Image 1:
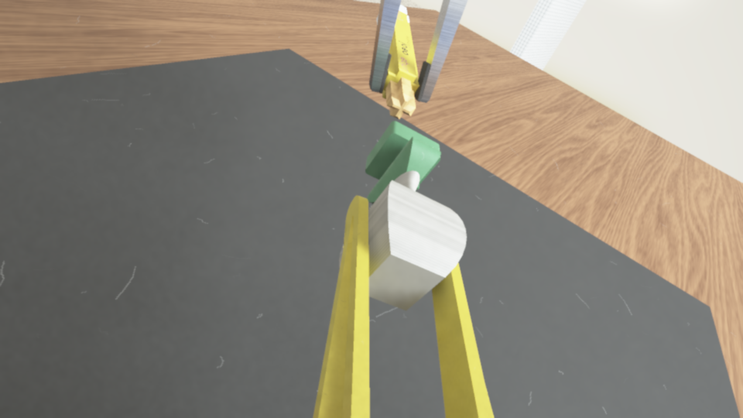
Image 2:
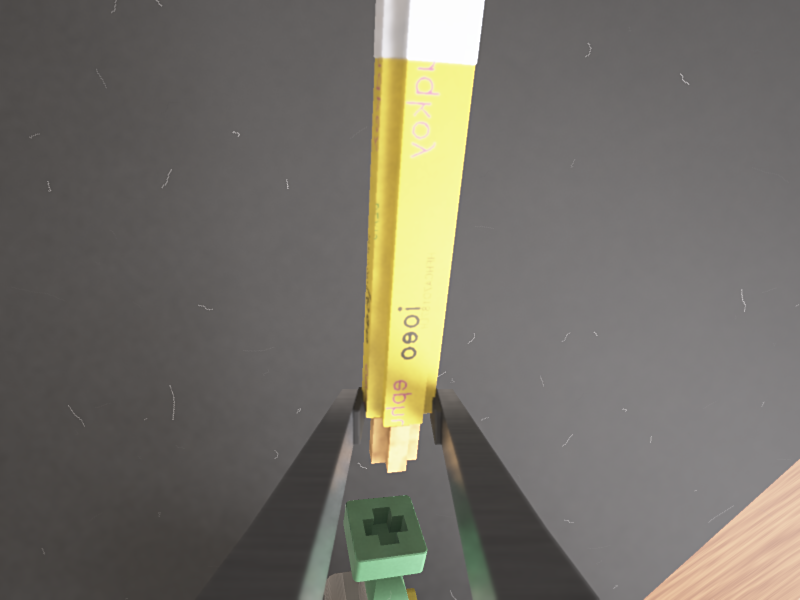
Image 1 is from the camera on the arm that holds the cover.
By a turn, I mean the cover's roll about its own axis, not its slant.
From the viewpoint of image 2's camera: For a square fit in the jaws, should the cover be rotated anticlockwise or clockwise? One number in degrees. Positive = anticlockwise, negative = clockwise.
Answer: -3
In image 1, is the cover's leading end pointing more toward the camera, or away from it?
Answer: Away
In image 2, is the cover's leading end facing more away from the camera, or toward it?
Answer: Toward
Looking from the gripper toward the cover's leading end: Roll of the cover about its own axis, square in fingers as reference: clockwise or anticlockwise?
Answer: Clockwise
